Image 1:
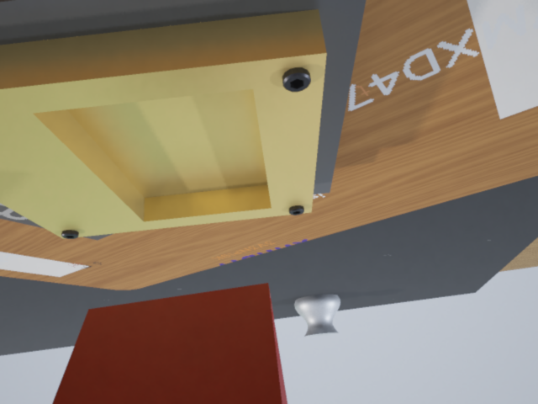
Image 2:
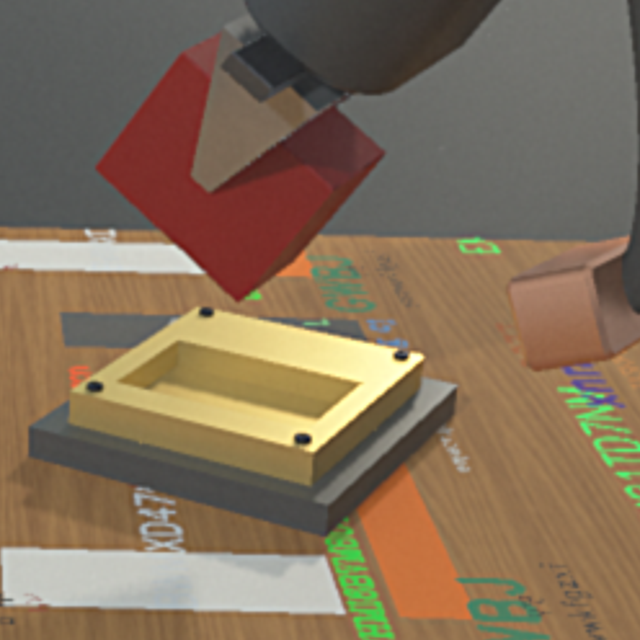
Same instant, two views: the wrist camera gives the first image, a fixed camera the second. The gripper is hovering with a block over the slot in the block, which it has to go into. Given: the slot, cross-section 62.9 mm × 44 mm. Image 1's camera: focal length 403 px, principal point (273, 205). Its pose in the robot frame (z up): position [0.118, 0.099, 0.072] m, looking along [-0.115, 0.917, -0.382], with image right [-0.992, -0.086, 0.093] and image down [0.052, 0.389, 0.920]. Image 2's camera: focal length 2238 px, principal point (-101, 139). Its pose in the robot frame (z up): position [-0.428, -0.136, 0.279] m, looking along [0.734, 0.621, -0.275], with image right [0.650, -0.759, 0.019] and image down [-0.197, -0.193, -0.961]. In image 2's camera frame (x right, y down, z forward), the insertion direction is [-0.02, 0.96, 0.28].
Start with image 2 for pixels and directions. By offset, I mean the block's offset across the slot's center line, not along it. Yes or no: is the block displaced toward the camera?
No

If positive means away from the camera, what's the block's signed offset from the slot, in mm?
+6.4 mm
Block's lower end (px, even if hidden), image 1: (205, 373)
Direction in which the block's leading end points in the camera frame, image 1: [-0.09, -0.54, 0.84]
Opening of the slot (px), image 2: (239, 382)
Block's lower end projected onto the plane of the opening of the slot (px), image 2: (185, 370)
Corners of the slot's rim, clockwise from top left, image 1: (32, 113), (253, 88), (271, 208), (143, 221)

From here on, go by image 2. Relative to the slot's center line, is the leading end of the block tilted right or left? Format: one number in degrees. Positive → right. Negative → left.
-30

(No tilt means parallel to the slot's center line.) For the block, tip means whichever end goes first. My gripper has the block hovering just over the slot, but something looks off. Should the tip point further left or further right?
Further right.
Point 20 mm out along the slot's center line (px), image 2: (243, 321)
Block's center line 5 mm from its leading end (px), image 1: (204, 390)
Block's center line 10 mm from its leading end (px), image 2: (212, 194)
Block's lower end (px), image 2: (194, 217)

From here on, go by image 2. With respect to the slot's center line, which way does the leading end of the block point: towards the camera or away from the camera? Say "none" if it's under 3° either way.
Away

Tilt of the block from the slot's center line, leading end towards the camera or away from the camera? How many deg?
Away, 18°
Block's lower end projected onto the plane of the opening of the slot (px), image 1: (201, 199)
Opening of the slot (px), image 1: (183, 173)
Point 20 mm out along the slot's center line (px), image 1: (184, 244)

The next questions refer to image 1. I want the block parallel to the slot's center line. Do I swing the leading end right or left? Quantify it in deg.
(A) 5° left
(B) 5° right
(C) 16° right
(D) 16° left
A
